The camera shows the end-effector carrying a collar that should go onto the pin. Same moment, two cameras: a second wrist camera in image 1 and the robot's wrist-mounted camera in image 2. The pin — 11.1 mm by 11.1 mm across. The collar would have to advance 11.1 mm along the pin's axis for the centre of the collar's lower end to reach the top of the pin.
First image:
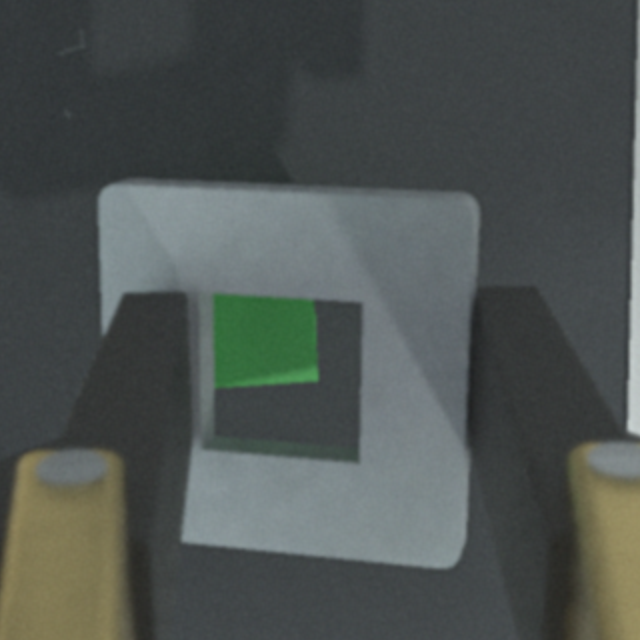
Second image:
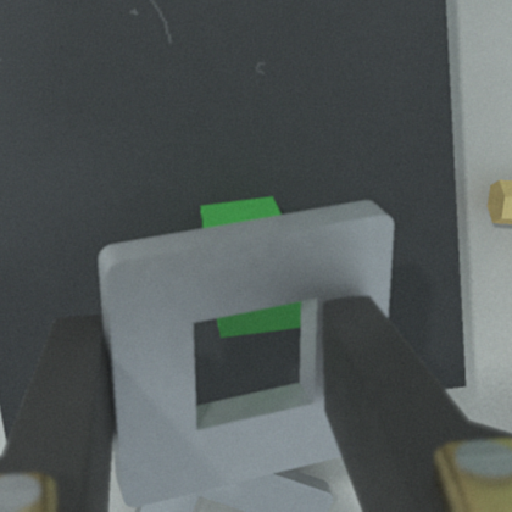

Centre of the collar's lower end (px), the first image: (291, 365)
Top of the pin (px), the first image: (258, 333)
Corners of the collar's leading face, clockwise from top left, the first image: (114, 177), (480, 192), (465, 552), (124, 518)
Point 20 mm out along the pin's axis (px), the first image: (254, 426)
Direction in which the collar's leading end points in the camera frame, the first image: [0.25, -0.27, 0.93]
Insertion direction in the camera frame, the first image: [0.00, -0.43, 0.90]
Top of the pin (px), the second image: (258, 293)
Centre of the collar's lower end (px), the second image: (243, 344)
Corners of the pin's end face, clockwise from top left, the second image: (211, 258), (296, 247), (304, 326), (220, 337)
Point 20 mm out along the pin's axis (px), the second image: (280, 365)
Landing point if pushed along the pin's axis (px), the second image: (234, 306)
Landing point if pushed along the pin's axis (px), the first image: (290, 318)

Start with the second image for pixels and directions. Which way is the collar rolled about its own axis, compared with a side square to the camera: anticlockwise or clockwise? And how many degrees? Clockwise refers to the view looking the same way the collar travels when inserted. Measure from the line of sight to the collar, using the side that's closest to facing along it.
26° clockwise

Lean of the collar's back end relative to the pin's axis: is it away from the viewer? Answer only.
Yes

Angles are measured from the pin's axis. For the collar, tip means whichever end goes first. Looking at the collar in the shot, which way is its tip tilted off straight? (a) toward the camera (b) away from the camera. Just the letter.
a

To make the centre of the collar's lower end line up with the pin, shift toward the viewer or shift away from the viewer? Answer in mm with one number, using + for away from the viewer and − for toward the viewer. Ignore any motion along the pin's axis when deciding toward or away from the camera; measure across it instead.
-0.9

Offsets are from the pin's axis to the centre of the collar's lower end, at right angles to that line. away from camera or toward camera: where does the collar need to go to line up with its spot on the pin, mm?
toward camera, 0.9 mm

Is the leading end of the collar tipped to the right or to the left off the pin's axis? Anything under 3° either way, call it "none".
Left

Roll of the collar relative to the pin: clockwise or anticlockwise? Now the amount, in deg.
3° clockwise

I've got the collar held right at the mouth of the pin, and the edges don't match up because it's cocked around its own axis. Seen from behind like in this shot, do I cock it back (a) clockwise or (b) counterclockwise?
b

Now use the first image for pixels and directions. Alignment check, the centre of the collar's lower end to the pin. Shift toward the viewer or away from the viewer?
Away

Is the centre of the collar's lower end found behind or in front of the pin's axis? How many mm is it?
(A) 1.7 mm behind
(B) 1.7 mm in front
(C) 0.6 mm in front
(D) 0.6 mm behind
B
